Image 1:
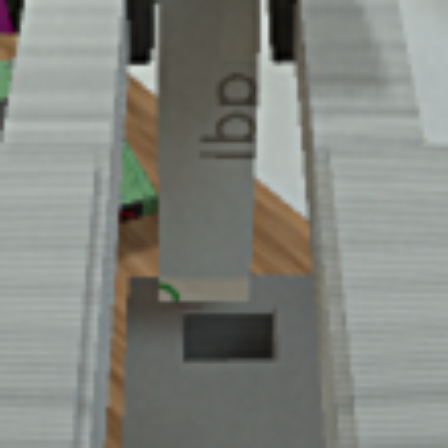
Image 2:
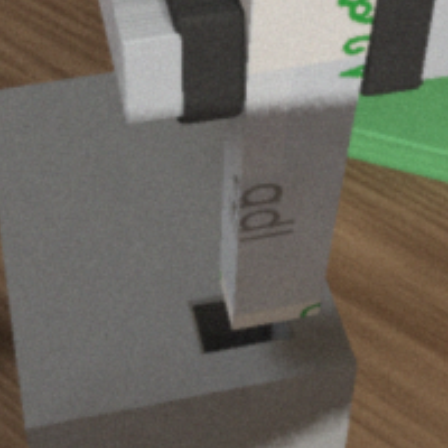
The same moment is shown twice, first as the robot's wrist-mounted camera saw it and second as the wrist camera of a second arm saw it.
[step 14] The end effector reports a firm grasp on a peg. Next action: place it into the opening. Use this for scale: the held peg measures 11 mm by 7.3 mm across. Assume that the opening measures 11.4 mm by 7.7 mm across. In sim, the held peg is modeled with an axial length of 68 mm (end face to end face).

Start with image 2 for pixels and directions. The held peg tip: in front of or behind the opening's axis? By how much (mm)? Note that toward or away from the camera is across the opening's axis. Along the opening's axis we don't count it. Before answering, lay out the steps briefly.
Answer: Image 2: lower end at x=268, y=296, opening at x=240, y=319
Image 1: lower end at x=204, y=283, opening at x=228, y=334
Let g be the gap along the axis, d the offset away from image 2's camera, and s the offset to the right in image 2
s ≈ 3.5 mm
In image 2 it looks 3.0 mm out along the axis: 0.58 g + 0.82 d - 0.02 s = 3.0
In image 1 it looks 6.4 mm out along the axis: 0.63 g - 0.75 d + 0.2 s = 6.4
Solving: g = 7.3 mm, d = -1.4 mm
Final answer: In front, 1.4 mm
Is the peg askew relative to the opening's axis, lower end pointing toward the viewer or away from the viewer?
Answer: Away
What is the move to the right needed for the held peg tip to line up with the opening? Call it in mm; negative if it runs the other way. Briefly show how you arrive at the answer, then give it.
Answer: Lower end at x=268, y=296, opening at x=240, y=319
Gap along the axis ≈ 7.3 mm
Pushed straight in, it lands at x=266, y=329
Its miss has a component of 26.5 px to the right
Scale that way ≈ 7.68 px/mm
Offset = 26.5 / 7.68 = 3.5 mm
Final answer: -3.5
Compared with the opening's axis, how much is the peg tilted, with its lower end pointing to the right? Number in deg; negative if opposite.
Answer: -1
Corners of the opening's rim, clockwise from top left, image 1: x=182, y=312, x=272, y=310, x=275, y=356, x=182, y=358
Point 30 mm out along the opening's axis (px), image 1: x=228, y=164
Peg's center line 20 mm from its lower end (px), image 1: x=206, y=150
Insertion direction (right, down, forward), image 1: [0.01, 0.85, 0.53]
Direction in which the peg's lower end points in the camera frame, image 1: [-0.01, 0.92, 0.39]
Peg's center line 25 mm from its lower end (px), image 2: x=280, y=188
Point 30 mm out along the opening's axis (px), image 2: x=245, y=163
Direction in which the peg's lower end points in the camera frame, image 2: [0.01, 0.62, 0.79]
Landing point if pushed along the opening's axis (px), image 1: x=204, y=320
